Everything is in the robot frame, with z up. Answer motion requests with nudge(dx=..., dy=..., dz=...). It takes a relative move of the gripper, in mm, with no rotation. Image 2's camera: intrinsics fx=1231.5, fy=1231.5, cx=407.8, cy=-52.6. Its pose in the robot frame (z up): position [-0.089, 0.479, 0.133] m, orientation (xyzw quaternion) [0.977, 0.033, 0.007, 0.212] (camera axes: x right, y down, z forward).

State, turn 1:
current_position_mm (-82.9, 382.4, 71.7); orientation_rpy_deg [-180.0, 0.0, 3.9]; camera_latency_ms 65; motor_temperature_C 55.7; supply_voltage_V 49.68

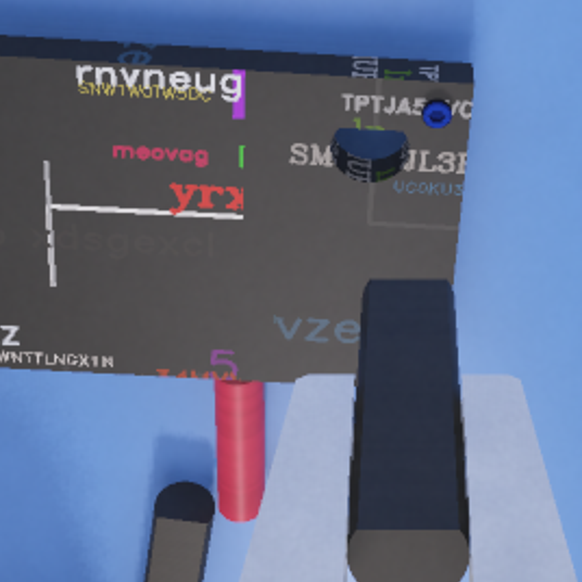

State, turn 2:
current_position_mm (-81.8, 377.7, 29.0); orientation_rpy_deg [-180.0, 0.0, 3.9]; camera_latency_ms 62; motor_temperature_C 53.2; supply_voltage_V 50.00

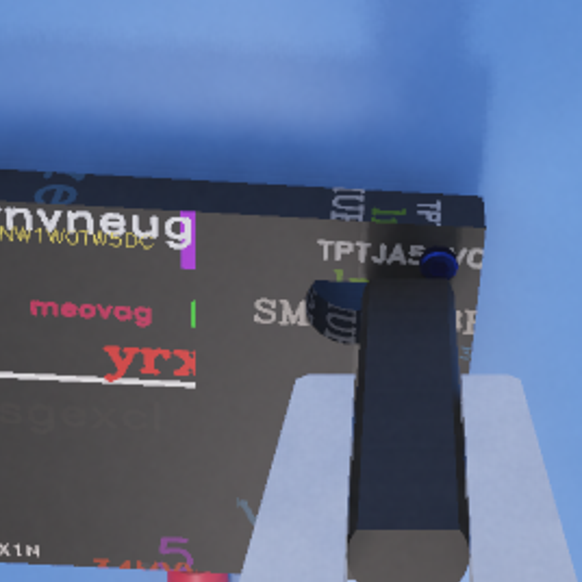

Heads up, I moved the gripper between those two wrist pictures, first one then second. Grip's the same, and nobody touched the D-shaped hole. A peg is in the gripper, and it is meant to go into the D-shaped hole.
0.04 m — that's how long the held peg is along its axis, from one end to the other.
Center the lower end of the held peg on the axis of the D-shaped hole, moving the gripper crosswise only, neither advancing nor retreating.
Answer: nudge(dx=-6.7, dy=-3.0, dz=0.0)

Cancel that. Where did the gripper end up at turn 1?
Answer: (-82.9, 382.4, 71.7)

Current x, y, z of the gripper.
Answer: (-81.8, 377.7, 29.0)
